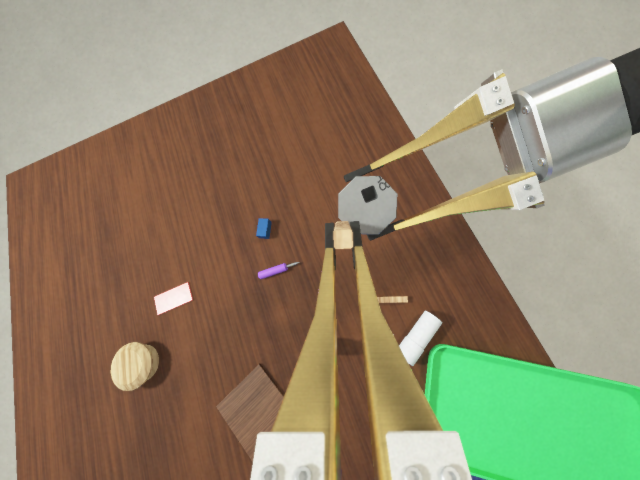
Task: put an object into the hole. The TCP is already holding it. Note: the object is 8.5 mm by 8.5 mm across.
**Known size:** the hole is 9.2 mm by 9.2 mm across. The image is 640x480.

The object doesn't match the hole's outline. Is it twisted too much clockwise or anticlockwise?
clockwise
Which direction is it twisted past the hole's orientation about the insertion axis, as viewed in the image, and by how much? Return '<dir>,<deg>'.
clockwise,19
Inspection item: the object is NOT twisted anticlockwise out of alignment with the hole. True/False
True
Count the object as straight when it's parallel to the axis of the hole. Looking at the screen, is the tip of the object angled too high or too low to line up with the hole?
Too low
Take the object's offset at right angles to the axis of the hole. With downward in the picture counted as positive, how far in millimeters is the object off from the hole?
+22.0 mm
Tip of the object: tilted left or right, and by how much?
Left by 3°
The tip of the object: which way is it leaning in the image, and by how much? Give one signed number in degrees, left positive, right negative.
3°
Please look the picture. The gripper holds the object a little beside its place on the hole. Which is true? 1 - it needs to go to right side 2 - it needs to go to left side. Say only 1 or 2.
1
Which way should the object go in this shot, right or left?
It should go right.
